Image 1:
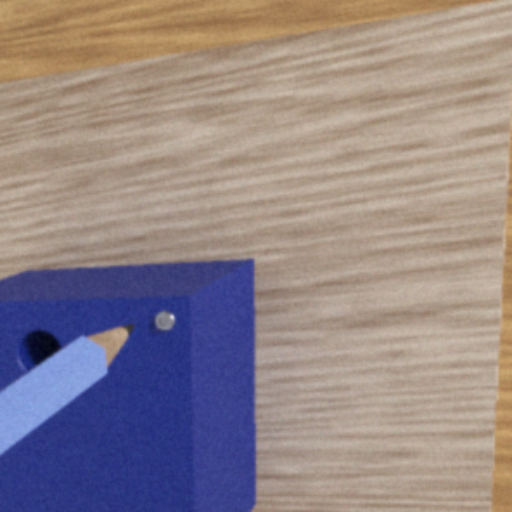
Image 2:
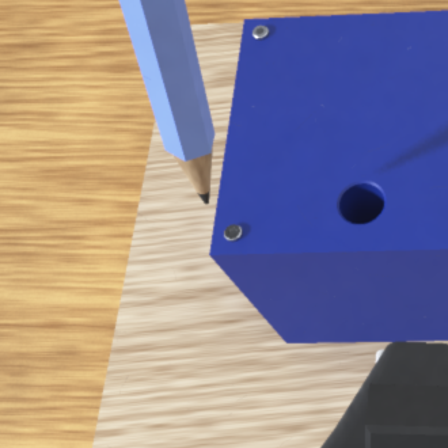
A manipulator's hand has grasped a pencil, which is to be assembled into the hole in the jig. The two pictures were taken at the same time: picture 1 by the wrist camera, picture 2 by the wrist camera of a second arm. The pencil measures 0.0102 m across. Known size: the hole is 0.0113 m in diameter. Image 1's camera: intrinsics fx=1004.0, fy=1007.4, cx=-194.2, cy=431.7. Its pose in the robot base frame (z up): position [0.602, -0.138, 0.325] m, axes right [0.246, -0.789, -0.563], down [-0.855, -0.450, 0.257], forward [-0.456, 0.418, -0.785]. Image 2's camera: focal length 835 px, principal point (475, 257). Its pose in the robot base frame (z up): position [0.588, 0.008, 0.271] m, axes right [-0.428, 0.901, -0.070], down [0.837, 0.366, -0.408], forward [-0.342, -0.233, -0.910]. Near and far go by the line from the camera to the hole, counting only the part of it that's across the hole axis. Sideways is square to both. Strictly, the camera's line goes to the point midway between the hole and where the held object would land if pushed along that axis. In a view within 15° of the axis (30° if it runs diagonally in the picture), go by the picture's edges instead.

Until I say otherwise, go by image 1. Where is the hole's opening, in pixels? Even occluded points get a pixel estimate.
(39, 353)
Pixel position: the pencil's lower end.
(132, 326)
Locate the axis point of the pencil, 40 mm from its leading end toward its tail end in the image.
(33, 397)
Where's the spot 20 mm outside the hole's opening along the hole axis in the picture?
(6, 370)
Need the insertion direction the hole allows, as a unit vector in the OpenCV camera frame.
[0.56, -0.26, 0.79]
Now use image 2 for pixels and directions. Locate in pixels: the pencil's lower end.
(206, 202)
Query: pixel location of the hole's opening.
(361, 202)
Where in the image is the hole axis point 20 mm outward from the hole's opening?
(344, 160)
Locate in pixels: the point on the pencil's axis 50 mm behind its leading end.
(159, 25)
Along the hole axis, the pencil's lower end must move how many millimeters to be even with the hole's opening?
21 mm
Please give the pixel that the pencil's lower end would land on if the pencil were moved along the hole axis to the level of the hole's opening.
(237, 242)
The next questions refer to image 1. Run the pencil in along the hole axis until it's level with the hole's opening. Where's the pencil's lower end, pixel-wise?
(160, 310)
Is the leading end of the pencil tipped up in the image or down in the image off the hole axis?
up
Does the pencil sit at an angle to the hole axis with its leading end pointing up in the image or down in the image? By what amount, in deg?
up, 4.0°
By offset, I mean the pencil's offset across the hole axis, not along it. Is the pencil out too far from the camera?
No
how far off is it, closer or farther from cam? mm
closer, 31 mm
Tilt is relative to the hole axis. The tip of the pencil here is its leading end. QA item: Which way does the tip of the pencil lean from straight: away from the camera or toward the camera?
The tip leans 13.2° toward the camera.
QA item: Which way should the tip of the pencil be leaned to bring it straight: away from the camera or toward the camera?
The tip should be leaned 13.2° away from the camera.
